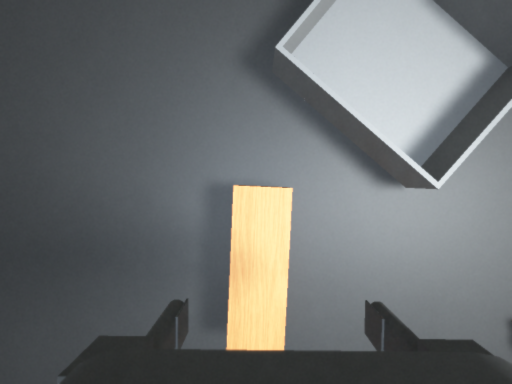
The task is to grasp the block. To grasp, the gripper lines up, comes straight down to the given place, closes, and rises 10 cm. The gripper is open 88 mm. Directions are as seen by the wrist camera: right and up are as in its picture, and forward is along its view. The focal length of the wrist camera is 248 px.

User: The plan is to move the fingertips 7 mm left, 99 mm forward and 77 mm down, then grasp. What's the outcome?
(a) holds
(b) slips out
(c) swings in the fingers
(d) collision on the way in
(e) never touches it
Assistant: a
